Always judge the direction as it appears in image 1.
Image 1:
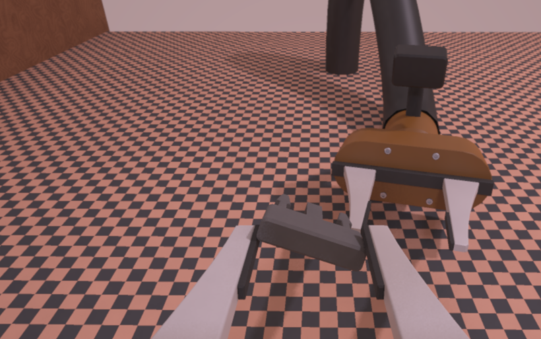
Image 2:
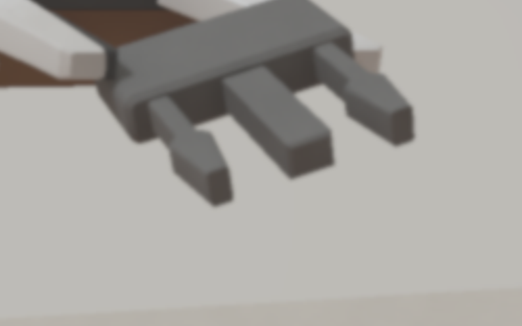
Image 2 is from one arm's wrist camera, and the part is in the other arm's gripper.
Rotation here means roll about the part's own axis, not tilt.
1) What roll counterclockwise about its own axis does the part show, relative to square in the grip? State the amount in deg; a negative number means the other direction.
-18
